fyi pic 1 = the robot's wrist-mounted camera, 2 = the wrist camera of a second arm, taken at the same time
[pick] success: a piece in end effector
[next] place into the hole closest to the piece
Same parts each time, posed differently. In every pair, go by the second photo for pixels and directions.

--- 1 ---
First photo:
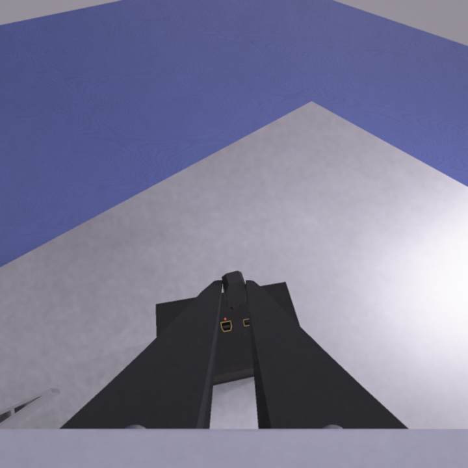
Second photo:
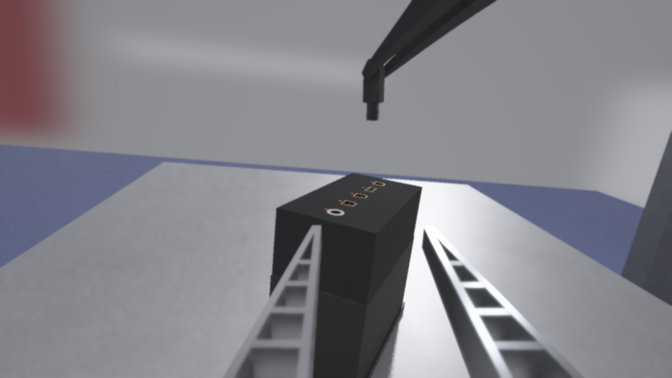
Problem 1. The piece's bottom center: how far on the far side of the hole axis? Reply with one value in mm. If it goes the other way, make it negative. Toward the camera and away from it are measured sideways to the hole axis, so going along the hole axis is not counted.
5.7

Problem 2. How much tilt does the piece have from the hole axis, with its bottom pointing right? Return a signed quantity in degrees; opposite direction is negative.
6

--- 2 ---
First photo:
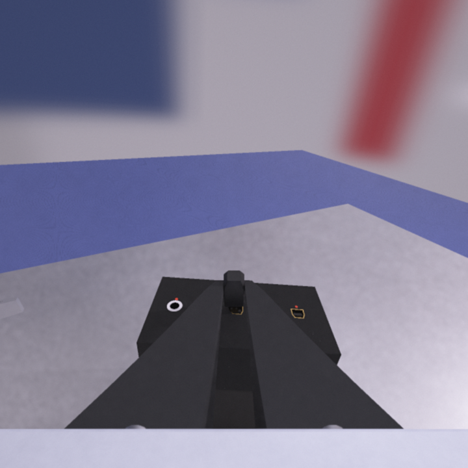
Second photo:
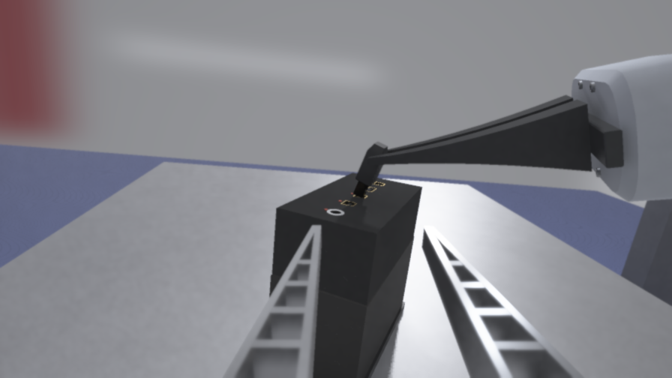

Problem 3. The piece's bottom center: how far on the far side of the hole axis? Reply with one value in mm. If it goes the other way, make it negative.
-1.8

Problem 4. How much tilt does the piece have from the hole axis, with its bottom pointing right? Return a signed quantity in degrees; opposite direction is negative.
-15

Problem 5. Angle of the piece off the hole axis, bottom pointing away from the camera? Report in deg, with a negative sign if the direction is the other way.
9

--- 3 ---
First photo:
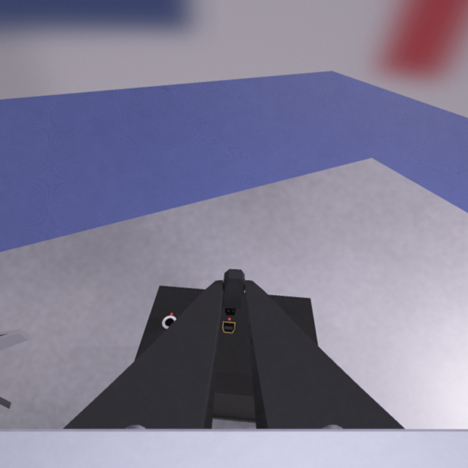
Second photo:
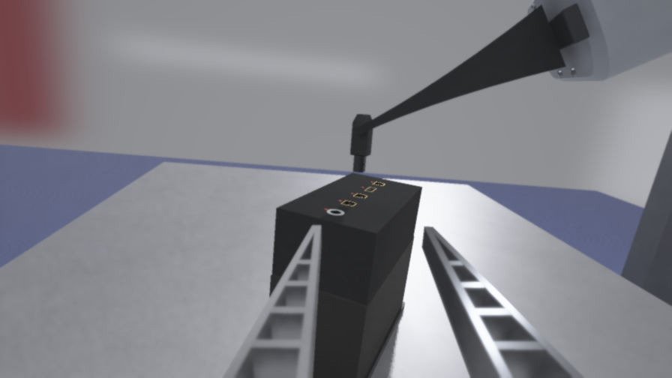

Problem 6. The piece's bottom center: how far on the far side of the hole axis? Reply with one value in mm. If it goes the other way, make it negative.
1.5

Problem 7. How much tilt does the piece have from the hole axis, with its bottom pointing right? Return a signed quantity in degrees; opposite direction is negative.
3

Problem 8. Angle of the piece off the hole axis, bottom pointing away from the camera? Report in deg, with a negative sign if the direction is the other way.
-4

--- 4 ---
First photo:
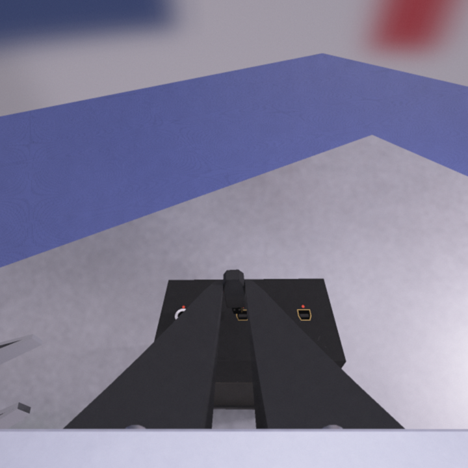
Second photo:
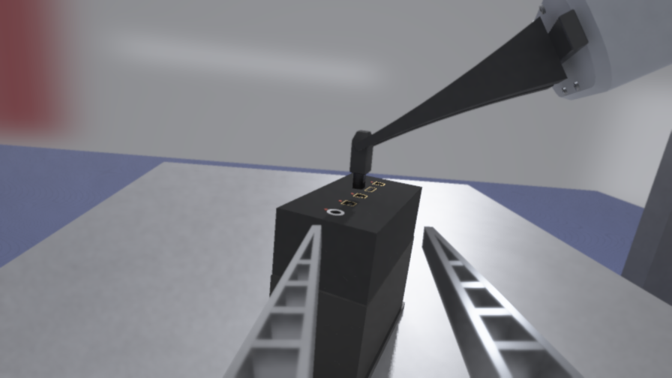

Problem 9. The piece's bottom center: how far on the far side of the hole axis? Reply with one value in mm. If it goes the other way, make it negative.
-3.2

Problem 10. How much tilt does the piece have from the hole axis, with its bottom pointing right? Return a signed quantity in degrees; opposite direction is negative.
2

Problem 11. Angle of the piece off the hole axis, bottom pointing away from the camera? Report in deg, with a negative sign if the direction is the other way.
2

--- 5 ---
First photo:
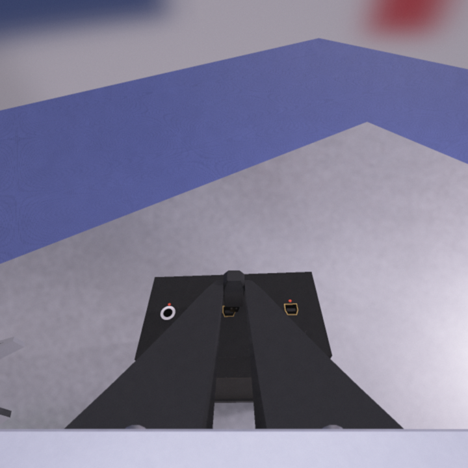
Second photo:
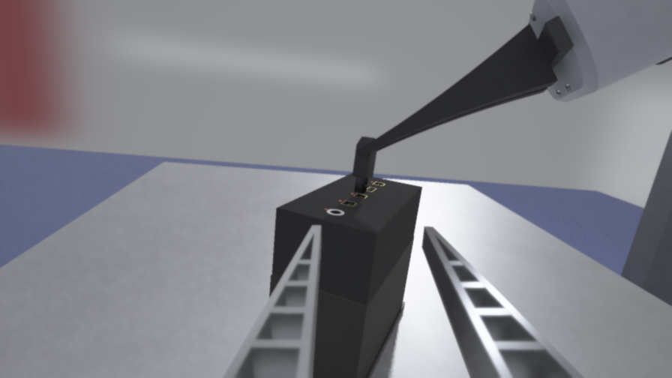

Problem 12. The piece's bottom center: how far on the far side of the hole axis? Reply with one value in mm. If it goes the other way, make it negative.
4.1

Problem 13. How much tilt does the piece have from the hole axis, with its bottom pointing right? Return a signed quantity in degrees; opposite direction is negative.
-1

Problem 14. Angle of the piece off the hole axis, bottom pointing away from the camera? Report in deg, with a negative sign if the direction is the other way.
-3

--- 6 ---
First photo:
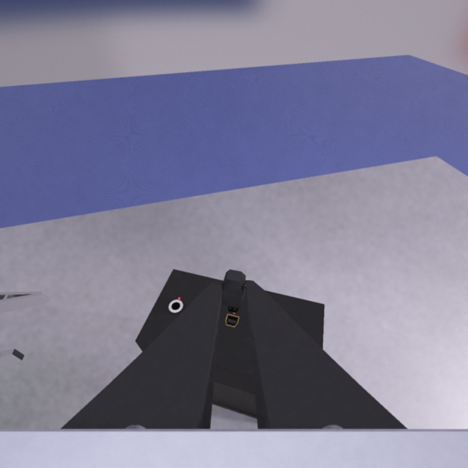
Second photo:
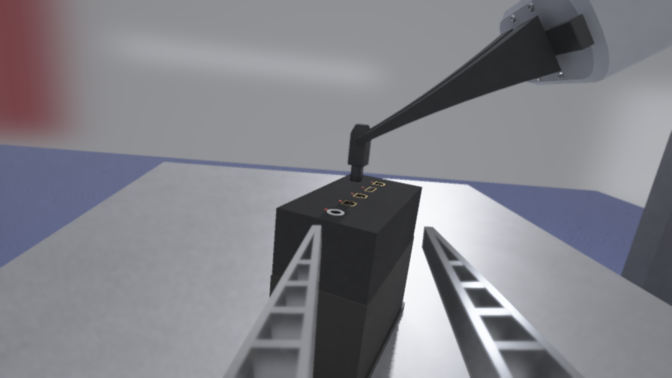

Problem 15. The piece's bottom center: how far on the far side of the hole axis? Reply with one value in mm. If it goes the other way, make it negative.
1.3

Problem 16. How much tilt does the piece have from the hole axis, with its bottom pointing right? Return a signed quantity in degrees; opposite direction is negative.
1

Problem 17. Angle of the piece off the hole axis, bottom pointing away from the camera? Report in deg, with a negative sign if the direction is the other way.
-1
